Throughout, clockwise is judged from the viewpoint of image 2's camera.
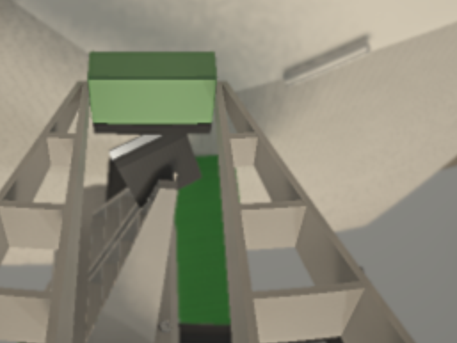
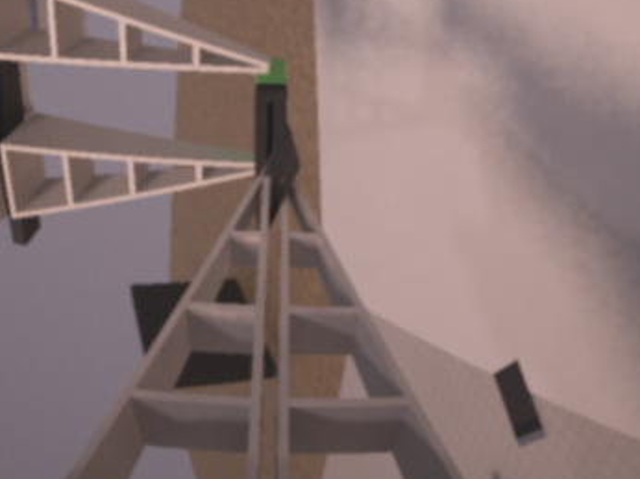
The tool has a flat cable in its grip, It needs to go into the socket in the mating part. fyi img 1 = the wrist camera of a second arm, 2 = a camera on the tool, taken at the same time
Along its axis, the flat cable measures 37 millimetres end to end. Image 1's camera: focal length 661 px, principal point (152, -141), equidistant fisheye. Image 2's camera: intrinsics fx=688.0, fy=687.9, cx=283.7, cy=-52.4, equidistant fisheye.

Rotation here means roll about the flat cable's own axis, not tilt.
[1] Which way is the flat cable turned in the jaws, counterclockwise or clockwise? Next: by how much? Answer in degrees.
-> clockwise, 23 degrees
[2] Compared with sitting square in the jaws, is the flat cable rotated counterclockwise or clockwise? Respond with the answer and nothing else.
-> clockwise
